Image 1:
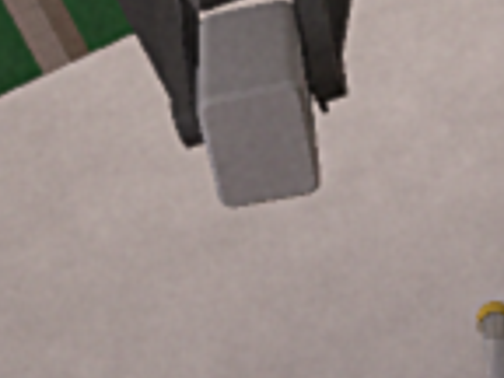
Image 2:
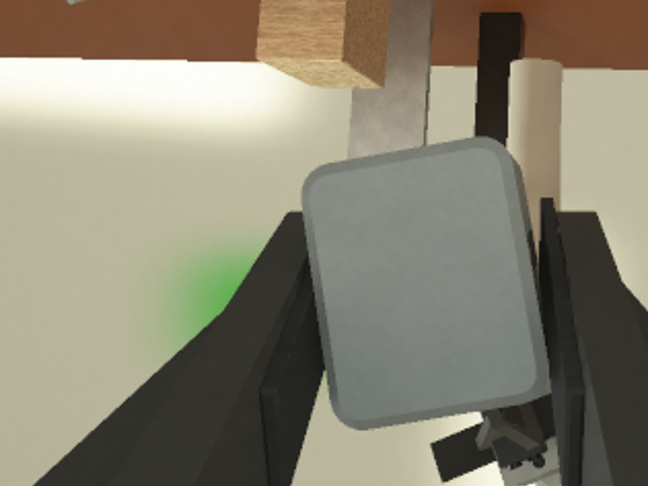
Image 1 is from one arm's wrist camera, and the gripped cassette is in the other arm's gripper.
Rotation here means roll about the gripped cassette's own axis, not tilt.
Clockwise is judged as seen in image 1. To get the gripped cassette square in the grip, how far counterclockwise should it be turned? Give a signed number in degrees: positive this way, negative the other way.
10
